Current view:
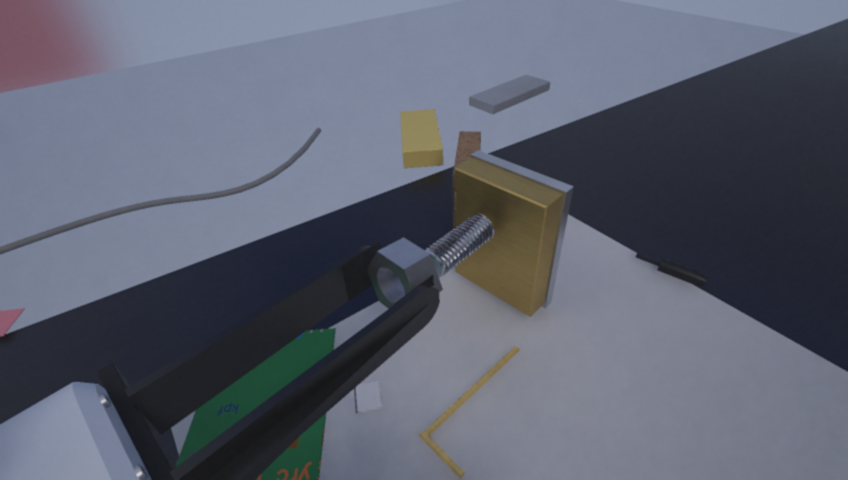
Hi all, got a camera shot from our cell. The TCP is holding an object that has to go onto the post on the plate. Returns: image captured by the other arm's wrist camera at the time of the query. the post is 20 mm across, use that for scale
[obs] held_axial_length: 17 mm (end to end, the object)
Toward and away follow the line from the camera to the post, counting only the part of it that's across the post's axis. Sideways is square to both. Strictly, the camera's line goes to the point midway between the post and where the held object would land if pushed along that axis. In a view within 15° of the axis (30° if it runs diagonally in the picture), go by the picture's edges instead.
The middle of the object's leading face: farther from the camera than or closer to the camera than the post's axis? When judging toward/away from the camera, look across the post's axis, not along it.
closer
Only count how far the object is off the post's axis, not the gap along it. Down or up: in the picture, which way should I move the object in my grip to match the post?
down
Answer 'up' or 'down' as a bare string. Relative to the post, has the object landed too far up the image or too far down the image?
up
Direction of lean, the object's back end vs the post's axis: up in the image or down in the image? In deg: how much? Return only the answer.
up, 5°
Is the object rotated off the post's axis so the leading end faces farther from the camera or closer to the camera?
farther
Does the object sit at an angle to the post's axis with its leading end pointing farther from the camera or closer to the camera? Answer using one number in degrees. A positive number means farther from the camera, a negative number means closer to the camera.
4
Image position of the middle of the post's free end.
(431, 264)
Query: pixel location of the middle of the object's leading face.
(416, 271)
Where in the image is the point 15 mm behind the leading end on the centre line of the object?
(394, 284)
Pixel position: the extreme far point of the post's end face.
(425, 269)
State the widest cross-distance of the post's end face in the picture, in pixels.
30 px
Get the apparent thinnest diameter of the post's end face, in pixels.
15 px
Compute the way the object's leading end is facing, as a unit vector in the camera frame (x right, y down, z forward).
[0.71, -0.39, 0.59]
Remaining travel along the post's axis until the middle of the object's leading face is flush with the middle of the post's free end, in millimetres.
30.7 mm
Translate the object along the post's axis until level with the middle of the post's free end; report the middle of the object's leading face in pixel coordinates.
(456, 241)
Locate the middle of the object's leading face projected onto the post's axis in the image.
(393, 292)
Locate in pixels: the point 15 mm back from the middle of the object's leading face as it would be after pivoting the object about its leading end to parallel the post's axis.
(394, 287)
